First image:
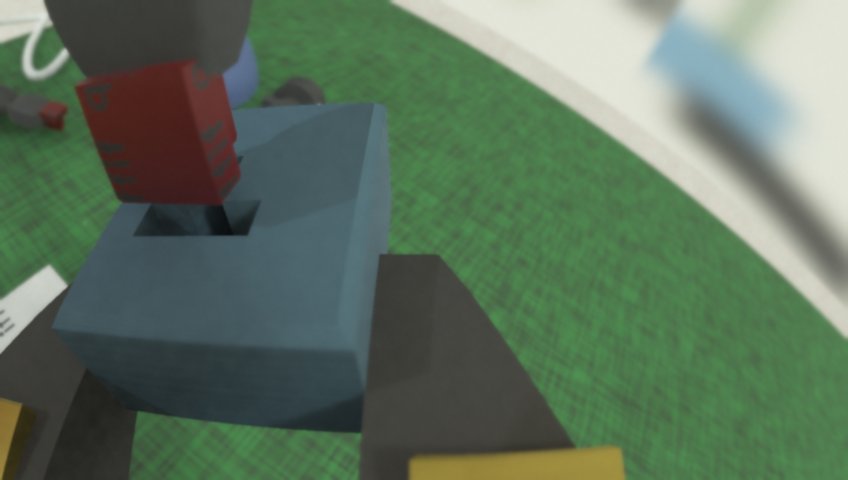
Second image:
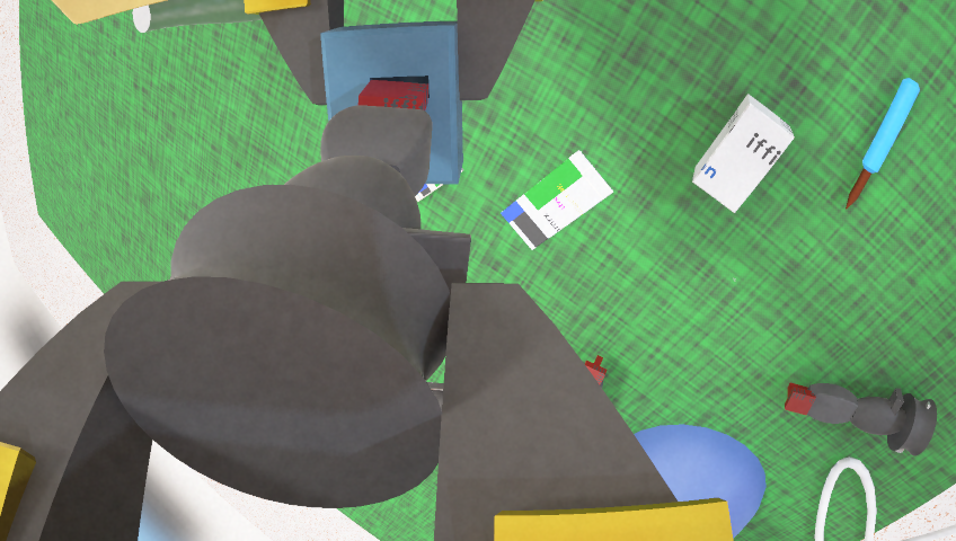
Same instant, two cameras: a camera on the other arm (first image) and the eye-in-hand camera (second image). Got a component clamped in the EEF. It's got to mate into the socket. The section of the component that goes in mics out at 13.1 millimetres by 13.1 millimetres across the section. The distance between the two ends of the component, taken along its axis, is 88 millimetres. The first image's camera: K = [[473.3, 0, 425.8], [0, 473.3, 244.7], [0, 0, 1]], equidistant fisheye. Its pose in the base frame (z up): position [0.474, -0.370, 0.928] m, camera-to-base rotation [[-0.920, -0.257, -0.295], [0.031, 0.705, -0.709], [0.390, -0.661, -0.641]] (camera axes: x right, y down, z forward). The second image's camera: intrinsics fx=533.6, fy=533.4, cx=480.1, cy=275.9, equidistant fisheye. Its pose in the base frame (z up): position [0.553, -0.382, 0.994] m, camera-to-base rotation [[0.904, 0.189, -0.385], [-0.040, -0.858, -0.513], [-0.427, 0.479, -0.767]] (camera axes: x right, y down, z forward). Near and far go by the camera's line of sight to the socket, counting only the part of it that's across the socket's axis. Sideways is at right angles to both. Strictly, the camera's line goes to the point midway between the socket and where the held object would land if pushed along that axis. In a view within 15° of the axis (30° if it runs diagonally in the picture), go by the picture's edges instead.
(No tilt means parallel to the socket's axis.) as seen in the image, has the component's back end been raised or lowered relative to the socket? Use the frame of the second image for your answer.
it's been lowered.

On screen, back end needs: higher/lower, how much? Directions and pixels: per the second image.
Higher, 4.4°

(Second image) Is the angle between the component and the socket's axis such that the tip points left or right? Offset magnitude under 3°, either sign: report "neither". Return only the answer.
neither

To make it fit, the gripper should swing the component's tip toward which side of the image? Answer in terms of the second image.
Right

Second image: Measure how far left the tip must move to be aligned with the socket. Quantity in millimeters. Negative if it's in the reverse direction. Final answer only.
0.2

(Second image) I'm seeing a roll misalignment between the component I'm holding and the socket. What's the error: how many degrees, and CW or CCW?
6.8° CW

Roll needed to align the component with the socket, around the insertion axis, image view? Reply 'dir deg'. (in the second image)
ccw 6.8
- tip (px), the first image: (197, 169)
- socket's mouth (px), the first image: (207, 192)
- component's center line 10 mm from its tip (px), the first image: (172, 83)
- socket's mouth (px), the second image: (400, 105)
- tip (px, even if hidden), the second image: (398, 108)
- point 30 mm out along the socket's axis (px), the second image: (370, 141)
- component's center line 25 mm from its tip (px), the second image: (378, 148)
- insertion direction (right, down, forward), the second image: [0.04, -0.51, 0.86]
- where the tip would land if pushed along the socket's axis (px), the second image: (401, 105)
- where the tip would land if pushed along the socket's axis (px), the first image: (206, 192)

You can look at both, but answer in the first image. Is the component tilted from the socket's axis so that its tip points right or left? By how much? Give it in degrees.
1.0° left
